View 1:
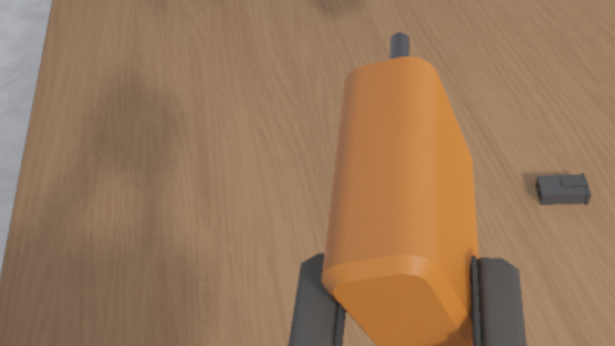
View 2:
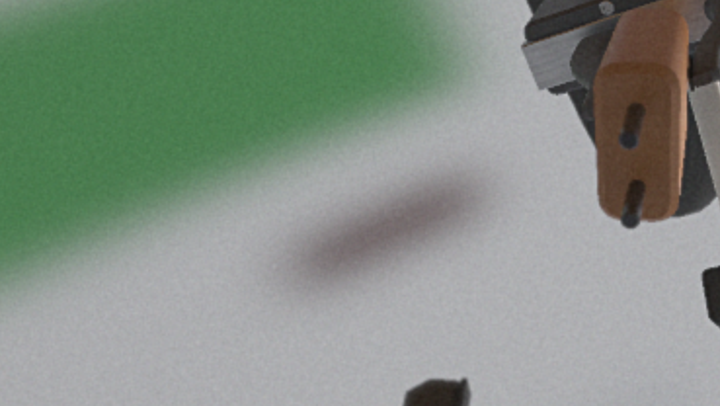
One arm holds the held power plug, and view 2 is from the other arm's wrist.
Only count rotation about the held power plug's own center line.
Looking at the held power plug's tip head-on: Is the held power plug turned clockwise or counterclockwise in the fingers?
Clockwise
